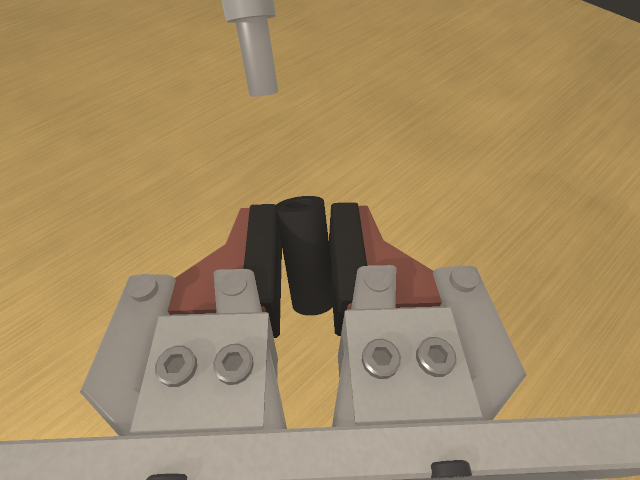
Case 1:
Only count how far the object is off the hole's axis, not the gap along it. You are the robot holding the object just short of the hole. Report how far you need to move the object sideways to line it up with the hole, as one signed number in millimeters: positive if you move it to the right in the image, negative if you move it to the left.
+3.6 mm

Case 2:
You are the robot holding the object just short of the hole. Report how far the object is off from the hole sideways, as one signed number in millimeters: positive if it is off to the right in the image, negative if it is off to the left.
-3.6 mm

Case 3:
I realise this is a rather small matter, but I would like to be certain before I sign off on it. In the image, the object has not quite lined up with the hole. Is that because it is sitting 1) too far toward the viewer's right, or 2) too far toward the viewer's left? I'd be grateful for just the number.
2

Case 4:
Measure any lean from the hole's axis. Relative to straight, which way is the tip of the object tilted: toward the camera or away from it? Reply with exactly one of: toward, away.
away

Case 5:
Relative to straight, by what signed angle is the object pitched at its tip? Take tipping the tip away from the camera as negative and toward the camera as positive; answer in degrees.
-5°

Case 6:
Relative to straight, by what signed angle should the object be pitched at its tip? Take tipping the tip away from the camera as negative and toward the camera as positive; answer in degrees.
+5°
